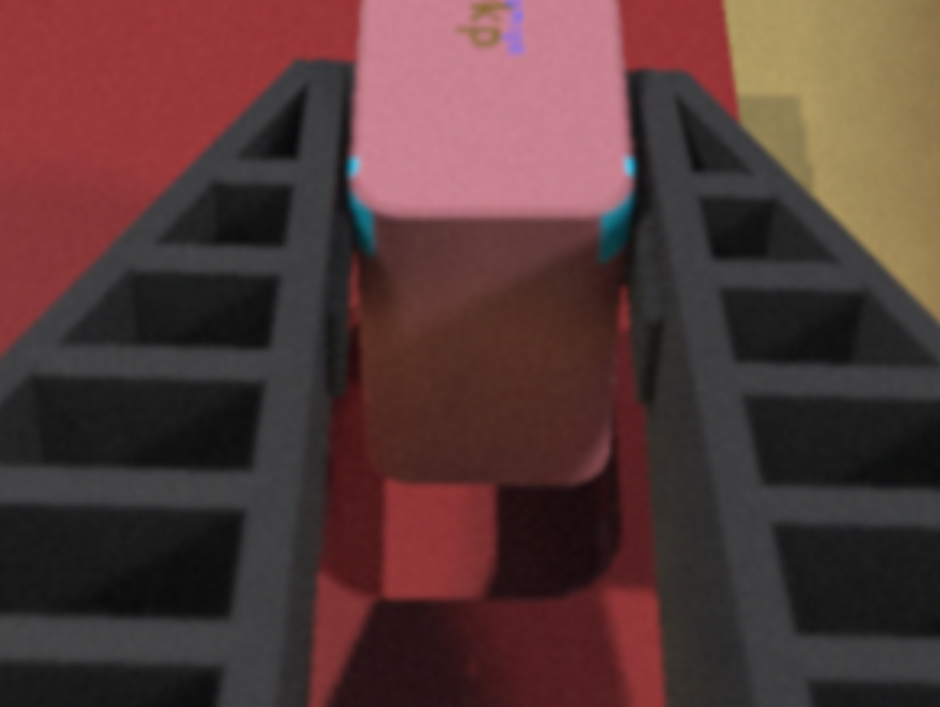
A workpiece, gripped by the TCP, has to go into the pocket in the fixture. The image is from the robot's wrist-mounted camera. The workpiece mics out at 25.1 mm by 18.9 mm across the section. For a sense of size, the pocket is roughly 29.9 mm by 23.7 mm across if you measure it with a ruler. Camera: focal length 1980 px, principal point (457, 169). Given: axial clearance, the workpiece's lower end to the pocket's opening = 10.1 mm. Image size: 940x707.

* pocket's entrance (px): (463, 438)
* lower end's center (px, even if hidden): (487, 361)
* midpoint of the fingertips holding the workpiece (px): (488, 106)
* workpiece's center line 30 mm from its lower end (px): (490, 89)
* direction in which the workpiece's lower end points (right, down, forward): [0.00, 0.70, 0.71]
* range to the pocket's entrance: 16.9 cm
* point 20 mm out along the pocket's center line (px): (463, 280)
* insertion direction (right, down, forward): [0.00, 0.71, 0.71]
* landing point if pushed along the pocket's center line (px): (486, 436)
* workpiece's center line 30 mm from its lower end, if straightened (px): (490, 88)
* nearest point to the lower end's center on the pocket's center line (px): (463, 362)
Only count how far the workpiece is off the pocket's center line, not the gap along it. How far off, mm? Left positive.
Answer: -1.9 mm
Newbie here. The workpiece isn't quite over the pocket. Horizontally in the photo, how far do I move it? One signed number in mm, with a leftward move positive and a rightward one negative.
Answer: +1.9 mm
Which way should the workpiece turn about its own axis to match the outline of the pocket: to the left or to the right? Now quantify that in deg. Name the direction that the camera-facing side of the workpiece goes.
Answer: 0°
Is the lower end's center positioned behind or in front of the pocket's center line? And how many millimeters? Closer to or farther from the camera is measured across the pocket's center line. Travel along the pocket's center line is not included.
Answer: behind, 0.2 mm
